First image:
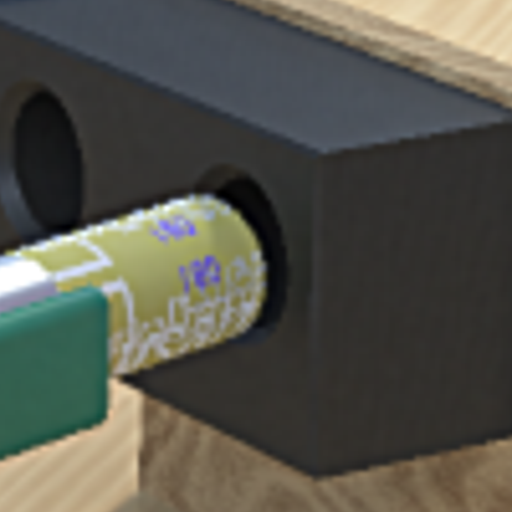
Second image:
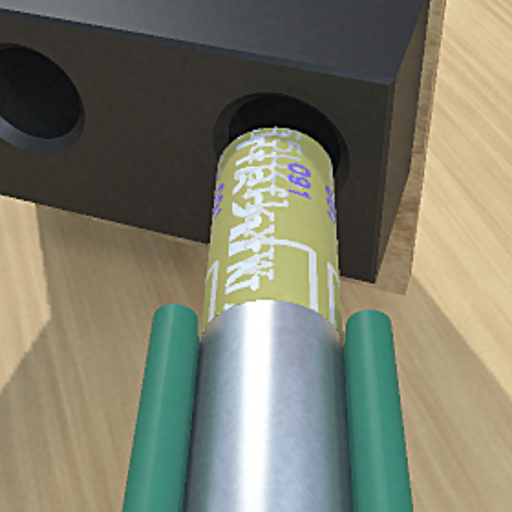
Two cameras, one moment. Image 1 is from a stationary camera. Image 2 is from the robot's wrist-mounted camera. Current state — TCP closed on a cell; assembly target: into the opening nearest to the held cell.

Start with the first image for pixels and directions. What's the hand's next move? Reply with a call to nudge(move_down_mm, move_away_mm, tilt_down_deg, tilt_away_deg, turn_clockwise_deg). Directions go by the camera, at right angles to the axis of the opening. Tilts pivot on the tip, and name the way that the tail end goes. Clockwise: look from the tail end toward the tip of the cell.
nudge(-0.9, 0.2, -5, 16, 0)
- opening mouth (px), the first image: (235, 255)
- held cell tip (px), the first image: (209, 267)
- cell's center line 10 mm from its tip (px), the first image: (158, 284)
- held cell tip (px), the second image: (275, 172)
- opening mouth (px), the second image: (279, 152)
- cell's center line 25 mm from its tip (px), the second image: (272, 287)
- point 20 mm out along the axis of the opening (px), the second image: (239, 233)
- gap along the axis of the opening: 4 mm
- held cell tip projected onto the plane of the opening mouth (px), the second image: (282, 157)
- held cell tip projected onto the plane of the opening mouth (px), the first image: (237, 262)

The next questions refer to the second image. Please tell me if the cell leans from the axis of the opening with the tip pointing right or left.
left

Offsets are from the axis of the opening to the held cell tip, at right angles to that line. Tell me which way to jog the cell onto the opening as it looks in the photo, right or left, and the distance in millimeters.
Left, 1 millimeter

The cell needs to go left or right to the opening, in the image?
Left
